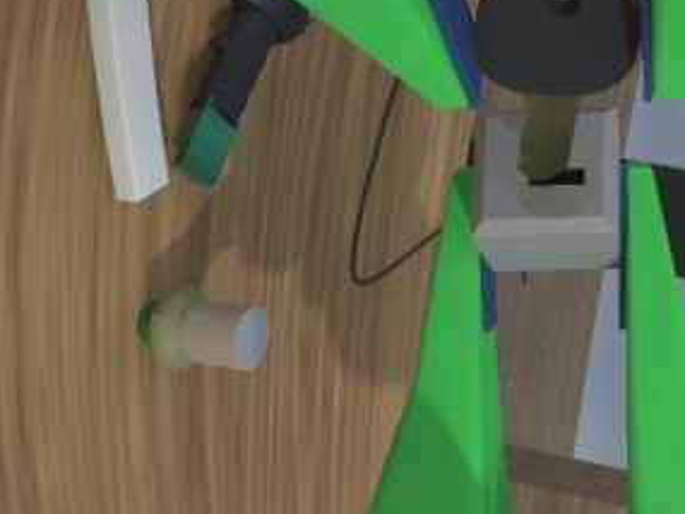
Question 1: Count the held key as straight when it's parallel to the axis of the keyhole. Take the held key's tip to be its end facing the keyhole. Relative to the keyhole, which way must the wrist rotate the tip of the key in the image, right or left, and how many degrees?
Right, 15 degrees
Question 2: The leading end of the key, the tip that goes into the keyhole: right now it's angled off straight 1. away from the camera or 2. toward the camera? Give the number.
2
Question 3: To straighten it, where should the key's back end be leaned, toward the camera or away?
It should be leaned toward the camera.
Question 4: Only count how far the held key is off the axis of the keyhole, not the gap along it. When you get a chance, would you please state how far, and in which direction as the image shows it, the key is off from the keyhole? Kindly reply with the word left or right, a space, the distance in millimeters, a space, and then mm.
left 2.8 mm
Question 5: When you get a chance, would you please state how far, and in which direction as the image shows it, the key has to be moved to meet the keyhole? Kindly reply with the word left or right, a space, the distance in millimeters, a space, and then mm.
right 2.8 mm
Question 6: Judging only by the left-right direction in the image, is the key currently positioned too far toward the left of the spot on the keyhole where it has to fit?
Yes
